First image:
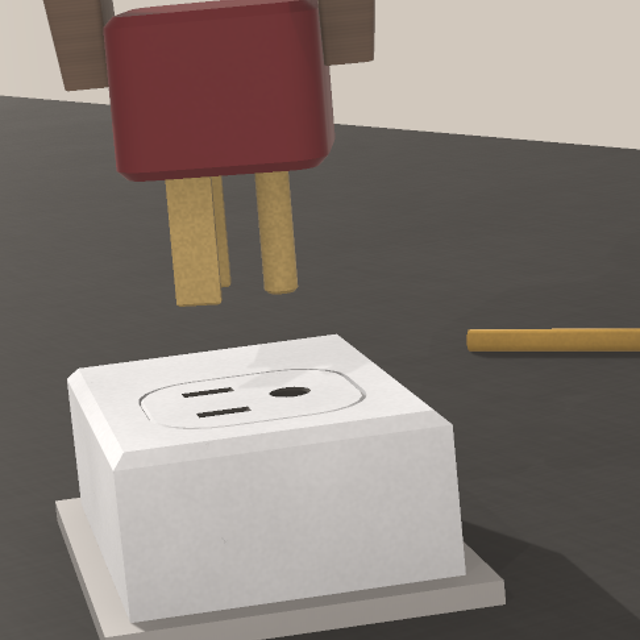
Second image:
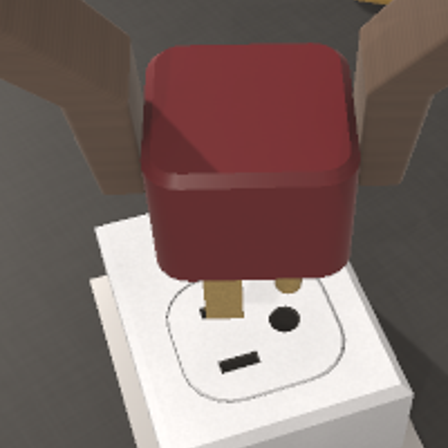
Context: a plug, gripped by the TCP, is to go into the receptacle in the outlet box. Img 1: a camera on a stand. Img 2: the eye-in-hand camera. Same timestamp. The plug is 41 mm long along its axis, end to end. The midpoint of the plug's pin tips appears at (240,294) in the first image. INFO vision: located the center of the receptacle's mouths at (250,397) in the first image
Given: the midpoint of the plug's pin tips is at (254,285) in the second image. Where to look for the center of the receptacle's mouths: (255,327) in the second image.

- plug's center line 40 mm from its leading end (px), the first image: (216,15)
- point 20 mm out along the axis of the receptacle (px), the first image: (236,262)
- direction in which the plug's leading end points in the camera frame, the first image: [0.10, 0.99, 0.13]
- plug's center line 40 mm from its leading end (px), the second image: (249,113)
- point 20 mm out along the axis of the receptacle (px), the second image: (251,262)
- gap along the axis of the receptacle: 15.7 mm
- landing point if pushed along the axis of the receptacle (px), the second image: (257,335)
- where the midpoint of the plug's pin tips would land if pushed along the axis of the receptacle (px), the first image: (251,400)
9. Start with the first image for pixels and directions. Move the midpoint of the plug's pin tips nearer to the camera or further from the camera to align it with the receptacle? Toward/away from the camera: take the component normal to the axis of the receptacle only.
further
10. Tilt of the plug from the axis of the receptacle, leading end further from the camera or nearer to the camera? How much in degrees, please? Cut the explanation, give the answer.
0°
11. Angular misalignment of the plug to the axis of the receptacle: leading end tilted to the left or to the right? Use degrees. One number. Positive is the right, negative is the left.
-1
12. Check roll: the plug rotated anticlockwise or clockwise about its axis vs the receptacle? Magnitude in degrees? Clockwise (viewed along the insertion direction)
clockwise, 17°
